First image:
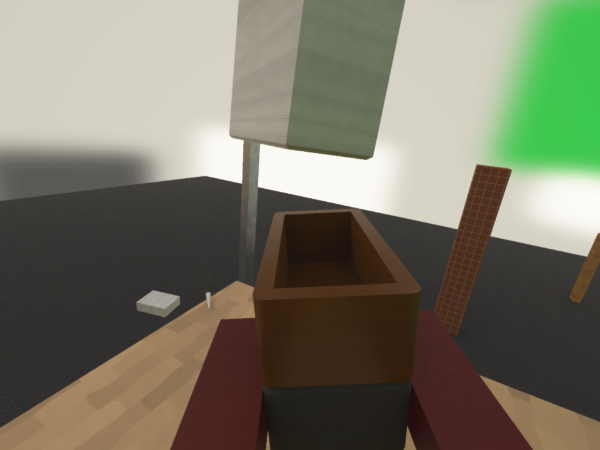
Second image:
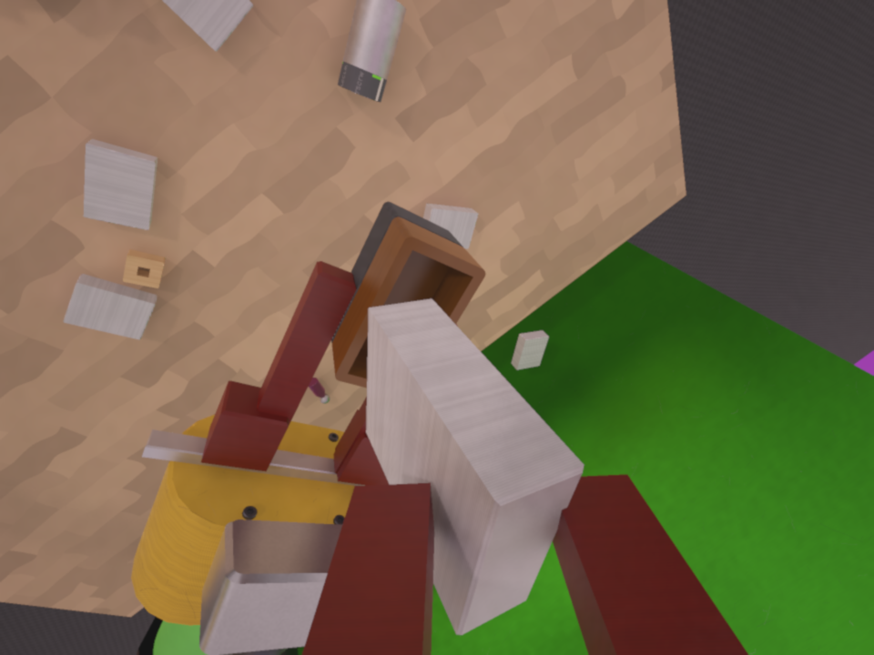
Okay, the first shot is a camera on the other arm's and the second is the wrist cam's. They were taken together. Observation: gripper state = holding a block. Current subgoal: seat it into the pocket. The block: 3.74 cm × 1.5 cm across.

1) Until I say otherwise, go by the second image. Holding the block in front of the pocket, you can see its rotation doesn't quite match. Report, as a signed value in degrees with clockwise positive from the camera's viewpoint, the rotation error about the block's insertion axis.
-24 degrees
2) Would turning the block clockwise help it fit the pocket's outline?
Yes.
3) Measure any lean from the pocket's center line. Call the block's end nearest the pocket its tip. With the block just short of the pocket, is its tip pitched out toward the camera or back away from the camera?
Out toward the camera
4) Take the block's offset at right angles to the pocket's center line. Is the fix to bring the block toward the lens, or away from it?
Away from the lens, 4 mm.
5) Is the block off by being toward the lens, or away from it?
Toward the lens, 4 mm.
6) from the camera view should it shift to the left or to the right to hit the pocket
to the right
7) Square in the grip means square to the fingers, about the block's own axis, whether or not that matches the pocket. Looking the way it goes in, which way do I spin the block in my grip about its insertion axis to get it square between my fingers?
Counterclockwise
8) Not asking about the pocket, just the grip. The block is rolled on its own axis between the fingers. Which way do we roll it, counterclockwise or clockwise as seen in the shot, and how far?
Counterclockwise, 11°
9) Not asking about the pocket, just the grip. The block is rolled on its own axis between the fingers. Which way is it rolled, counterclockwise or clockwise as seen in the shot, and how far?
Clockwise, 11°
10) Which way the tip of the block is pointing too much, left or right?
It points too much to the left.
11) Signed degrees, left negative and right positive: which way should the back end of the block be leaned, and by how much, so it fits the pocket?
-10°
